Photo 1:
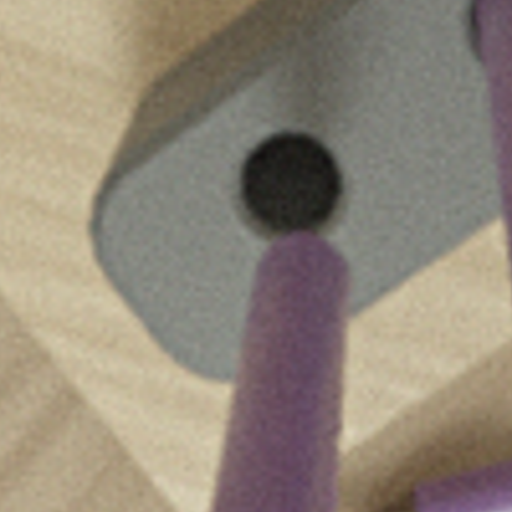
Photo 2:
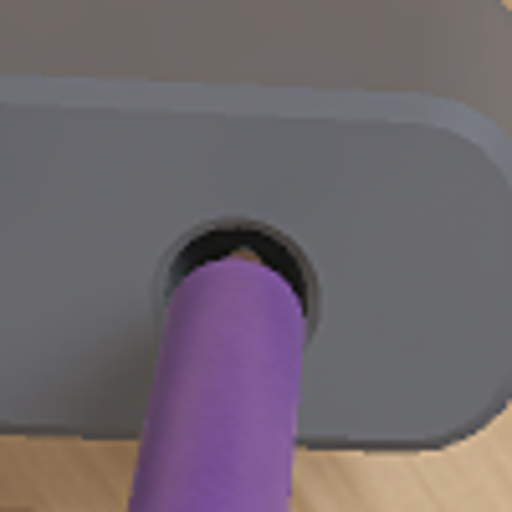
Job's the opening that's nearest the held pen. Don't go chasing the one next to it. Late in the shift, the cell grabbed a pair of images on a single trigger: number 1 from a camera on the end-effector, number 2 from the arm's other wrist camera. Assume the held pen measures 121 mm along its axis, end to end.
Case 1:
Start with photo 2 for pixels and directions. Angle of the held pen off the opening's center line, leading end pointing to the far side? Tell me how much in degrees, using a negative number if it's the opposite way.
+1.0

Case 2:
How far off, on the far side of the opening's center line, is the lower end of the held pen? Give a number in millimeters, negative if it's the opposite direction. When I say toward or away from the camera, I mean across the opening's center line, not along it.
-4.1

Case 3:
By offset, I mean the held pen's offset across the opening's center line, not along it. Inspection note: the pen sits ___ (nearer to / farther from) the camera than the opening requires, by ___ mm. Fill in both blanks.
Nearer to, 4.1 mm
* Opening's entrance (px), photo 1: (290, 186)
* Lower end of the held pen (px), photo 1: (309, 232)
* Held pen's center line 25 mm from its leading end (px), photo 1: (297, 322)
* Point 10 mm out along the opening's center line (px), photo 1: (285, 215)
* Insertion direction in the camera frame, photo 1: [0.00, -0.51, 0.86]
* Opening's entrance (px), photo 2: (235, 301)
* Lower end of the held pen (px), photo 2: (245, 252)
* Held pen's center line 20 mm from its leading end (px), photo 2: (230, 357)
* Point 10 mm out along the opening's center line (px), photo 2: (226, 355)
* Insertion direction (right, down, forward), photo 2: [0.01, -0.54, 0.84]
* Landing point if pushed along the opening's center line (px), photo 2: (247, 242)
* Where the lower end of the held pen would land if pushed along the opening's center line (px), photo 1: (310, 226)

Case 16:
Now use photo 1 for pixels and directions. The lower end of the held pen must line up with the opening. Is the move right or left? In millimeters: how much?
2.4 mm left

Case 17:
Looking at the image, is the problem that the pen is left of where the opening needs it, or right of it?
It's right of it.
